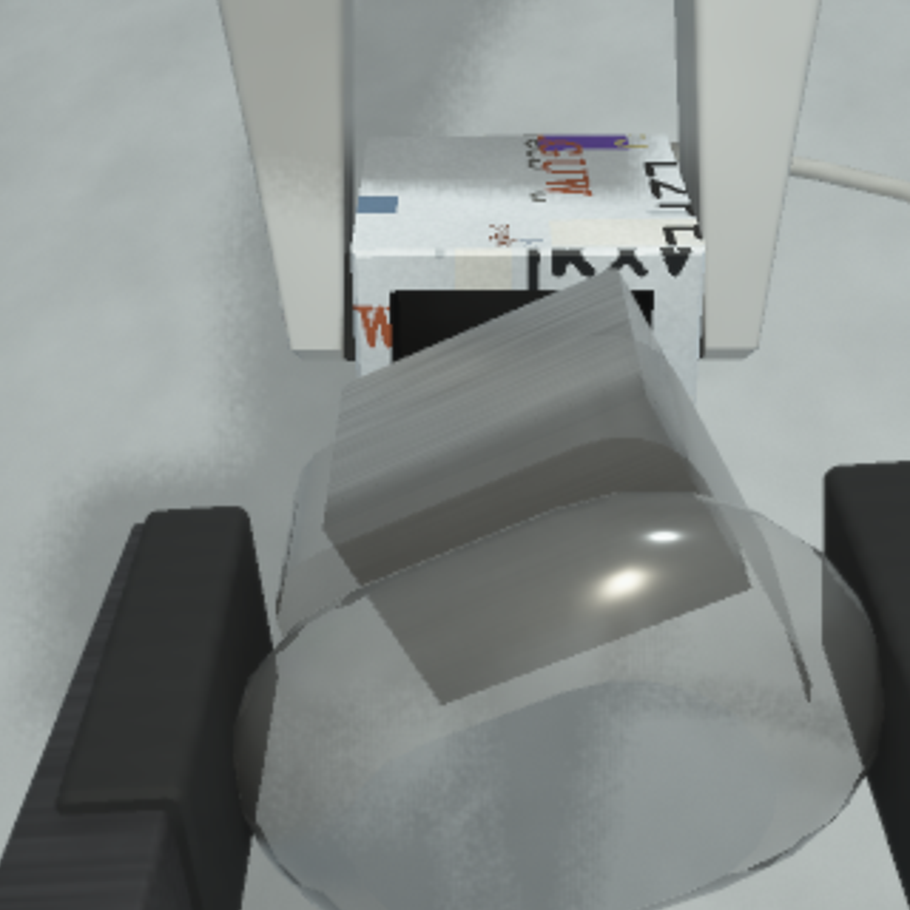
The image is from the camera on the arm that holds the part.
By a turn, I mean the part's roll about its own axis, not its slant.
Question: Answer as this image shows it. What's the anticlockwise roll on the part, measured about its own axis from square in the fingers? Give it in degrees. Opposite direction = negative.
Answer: +22
